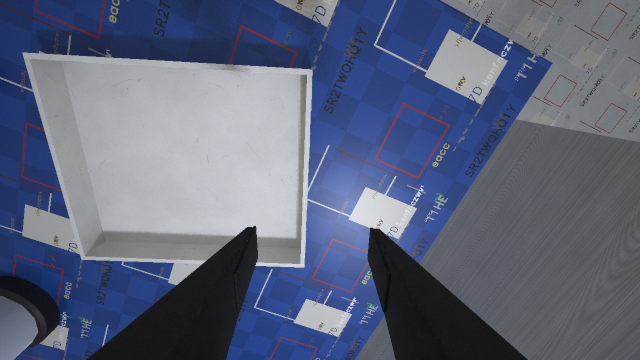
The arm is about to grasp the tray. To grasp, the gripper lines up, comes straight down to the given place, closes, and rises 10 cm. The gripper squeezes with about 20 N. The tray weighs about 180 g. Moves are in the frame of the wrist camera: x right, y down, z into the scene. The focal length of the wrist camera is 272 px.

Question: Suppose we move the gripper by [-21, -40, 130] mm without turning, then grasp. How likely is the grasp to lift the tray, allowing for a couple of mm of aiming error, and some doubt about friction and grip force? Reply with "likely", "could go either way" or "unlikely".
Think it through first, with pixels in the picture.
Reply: Open fingertips: [266, 168] and [321, 169]
Their height above the table: 7 mm
Way in: clear.
The fingers overlap it by 23 mm from their tips.
Width at the pads: 4 mm
Once gripped, the pads press on it head-on.
Weight: about 180 g
Center of mass: [194, 167], 105 mm horizontally from the middle of where it's gripped
The pads can hold that.
Answer: likely
